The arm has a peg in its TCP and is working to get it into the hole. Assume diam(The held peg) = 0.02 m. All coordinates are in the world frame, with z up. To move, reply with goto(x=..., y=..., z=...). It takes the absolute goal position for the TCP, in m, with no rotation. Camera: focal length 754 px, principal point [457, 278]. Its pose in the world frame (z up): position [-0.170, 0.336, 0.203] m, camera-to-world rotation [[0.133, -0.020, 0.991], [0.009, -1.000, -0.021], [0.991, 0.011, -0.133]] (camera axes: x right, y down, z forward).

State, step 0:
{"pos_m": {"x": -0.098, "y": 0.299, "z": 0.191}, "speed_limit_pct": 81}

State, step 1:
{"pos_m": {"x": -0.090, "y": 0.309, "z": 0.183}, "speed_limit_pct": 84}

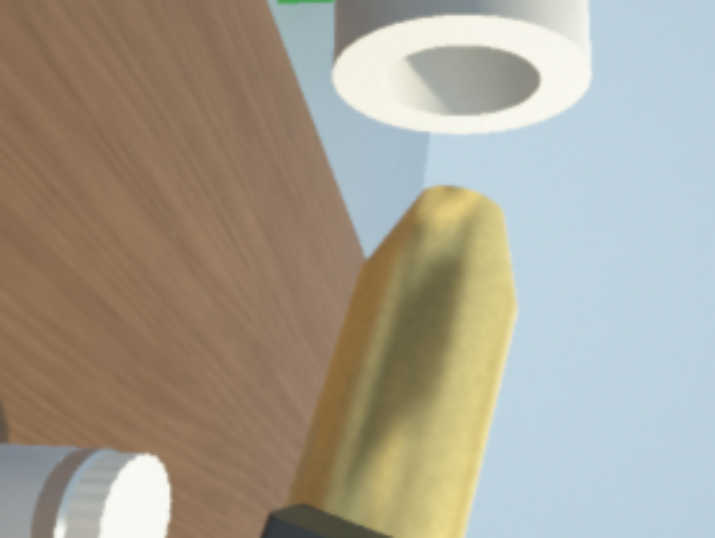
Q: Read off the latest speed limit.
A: 84%

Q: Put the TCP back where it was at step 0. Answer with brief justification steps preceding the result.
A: Now at {"x": -0.090, "y": 0.309, "z": 0.183}
Move by {"x": -0.008, "y": -0.010, "z": 0.008}
x: -0.090 - 0.008 = -0.098
y: 0.309 - 0.010 = 0.299
z: 0.183 + 0.008 = 0.191
Final answer: goto(x=-0.098, y=0.299, z=0.191)

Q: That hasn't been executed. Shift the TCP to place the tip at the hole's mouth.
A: goto(x=-0.088, y=0.325, z=0.183)

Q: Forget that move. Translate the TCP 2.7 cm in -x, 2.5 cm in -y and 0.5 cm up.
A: goto(x=-0.117, y=0.284, z=0.188)
